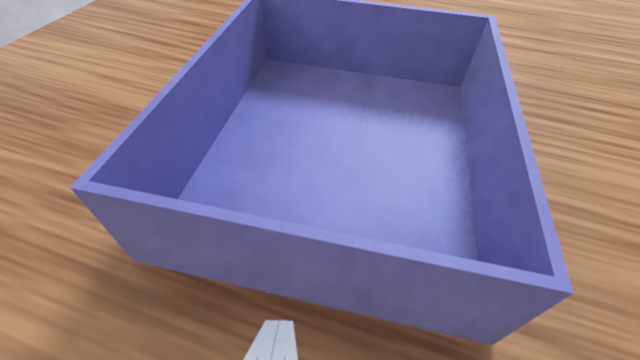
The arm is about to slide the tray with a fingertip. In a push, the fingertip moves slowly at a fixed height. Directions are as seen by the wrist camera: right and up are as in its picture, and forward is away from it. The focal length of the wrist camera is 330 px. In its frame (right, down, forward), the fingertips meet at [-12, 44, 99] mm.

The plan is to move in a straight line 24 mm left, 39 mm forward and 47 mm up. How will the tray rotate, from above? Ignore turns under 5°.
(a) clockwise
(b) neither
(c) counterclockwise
a

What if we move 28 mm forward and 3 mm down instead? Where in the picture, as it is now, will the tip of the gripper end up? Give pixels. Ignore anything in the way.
[288, 303]

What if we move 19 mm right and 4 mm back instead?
[343, 335]

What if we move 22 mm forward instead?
[286, 301]

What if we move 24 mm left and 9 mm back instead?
[186, 340]
